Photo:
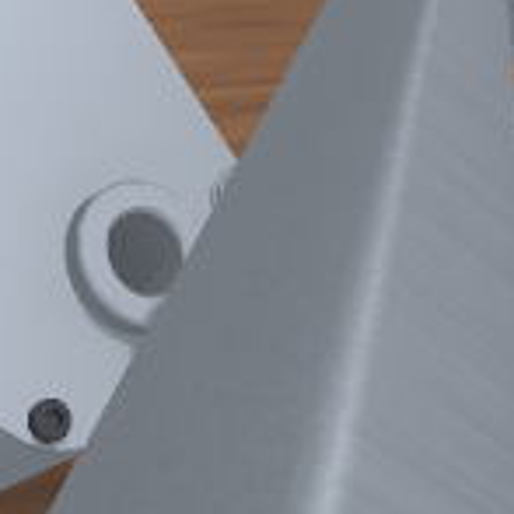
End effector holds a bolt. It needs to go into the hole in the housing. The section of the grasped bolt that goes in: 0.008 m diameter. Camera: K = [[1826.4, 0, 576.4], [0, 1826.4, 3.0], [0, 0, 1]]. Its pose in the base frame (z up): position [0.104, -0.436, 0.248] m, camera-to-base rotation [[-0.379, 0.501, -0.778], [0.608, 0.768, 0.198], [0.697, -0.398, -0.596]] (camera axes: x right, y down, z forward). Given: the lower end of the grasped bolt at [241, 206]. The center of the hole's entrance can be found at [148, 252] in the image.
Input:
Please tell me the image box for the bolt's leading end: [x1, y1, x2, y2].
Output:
[208, 172, 273, 241]

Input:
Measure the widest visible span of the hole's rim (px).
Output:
88

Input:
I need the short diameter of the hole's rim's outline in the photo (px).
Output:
71

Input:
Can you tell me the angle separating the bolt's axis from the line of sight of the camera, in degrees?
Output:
40

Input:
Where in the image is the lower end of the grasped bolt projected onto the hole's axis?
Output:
[239, 200]

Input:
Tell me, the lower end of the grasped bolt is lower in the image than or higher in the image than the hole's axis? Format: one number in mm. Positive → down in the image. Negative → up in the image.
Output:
0.7

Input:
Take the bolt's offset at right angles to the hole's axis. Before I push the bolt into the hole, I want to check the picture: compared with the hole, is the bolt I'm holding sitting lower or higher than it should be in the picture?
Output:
lower

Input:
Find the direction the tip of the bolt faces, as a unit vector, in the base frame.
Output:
[0.00, 0.08, -1.00]

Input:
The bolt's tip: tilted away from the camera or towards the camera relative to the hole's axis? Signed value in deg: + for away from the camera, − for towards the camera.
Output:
1

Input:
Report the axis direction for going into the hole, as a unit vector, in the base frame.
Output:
[0.00, 0.00, -1.00]
